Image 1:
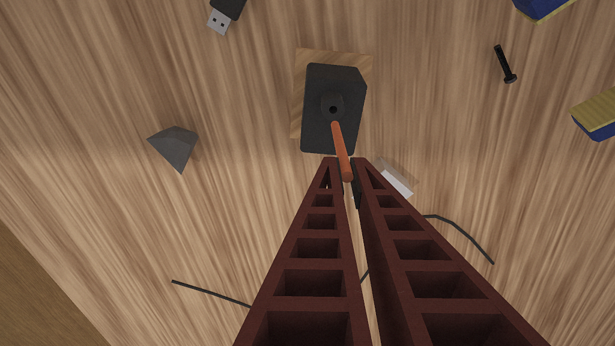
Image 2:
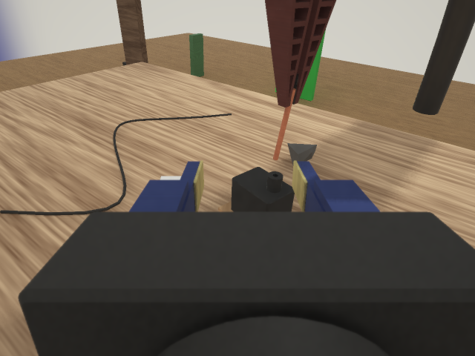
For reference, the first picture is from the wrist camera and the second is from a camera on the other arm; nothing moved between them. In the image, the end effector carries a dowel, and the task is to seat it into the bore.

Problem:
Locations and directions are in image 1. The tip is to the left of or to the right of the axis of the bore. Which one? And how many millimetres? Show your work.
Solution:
Tip at (334, 124), bore at (333, 109)
Gap along the axis ≈ 15.5 mm
Pushed straight in, it lands at (332, 113)
Its miss has a component of 1.0 px left
Scale that way ≈ 1.8 px/mm
Offset = 1.0 / 1.8 = 0.6 mm
So: left, 0.6 mm
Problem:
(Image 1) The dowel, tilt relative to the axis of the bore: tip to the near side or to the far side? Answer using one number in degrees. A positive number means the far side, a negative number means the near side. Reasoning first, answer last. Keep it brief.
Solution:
If it were straight, the dowel would be seen about 24° from end-on
It's seen about 17° from end-on
Its rear end leans 24 - 17 = 7° to the near side, so its tip points to the far side
So: 7
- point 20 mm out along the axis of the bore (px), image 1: (335, 124)
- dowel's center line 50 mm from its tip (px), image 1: (344, 163)
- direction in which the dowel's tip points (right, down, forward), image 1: [0.01, -0.43, 0.90]
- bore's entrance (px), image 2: (275, 175)
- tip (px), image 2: (275, 158)
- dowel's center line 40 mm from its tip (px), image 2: (286, 115)
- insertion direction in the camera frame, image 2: [-0.04, 0.83, 0.55]
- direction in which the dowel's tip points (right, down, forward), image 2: [-0.13, 0.78, 0.61]
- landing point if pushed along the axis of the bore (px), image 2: (273, 174)
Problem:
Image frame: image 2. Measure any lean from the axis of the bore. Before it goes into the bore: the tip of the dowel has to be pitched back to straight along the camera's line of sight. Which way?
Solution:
Toward the lens
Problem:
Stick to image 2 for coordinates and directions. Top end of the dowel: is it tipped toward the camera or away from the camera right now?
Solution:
toward
